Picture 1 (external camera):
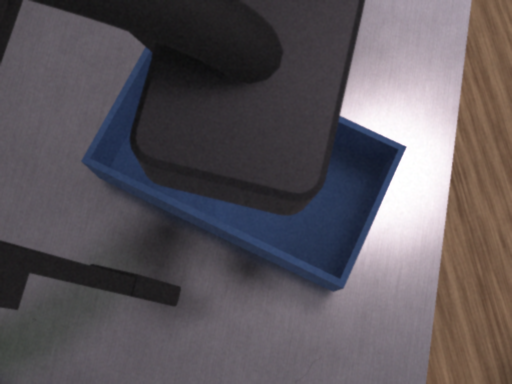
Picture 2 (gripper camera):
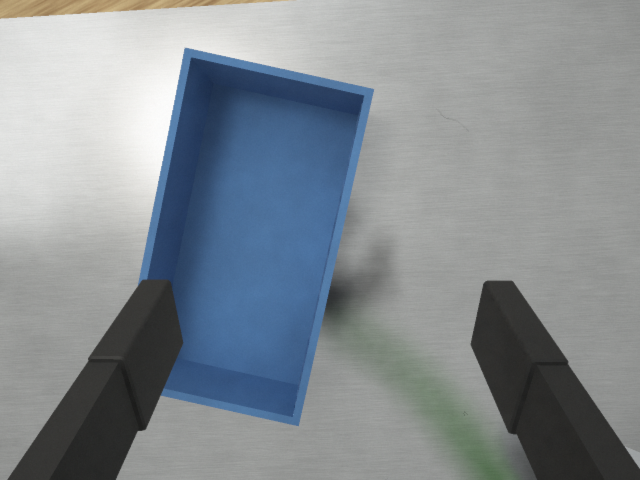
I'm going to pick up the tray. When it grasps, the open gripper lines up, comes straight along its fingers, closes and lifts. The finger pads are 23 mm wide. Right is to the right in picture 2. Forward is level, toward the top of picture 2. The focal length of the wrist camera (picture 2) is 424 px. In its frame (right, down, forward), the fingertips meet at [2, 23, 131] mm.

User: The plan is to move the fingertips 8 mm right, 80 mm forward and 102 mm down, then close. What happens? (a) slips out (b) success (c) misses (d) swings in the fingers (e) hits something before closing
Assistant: b
